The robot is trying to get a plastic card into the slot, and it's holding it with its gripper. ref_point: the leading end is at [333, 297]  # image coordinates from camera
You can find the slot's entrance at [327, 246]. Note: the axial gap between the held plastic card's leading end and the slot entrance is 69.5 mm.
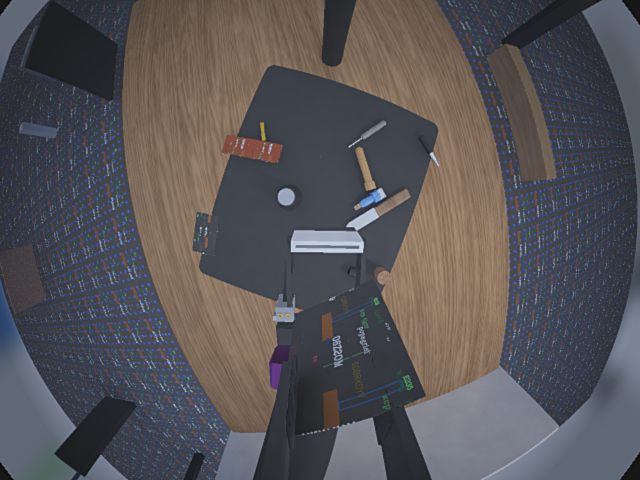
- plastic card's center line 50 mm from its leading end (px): [339, 354]
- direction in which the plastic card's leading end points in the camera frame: [0.01, -0.28, 0.96]
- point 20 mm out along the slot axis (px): [328, 254]
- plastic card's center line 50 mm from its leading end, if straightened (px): [341, 354]
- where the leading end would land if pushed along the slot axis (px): [328, 257]
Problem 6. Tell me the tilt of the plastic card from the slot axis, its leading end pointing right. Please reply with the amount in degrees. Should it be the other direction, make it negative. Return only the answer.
1
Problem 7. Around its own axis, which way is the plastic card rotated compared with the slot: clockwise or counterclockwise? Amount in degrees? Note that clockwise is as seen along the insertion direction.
counterclockwise, 29°
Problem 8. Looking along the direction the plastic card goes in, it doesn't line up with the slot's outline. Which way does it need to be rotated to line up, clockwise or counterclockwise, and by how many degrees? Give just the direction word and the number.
clockwise 29
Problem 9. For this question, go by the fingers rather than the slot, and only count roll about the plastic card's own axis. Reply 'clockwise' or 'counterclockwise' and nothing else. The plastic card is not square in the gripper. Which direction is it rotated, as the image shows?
counterclockwise
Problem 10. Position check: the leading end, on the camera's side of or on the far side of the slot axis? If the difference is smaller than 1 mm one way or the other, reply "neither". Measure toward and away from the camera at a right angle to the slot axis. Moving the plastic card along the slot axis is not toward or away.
far side
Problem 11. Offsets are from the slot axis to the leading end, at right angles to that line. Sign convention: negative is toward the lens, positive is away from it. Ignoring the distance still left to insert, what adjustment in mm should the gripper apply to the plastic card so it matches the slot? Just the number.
-9.5
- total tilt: 1°
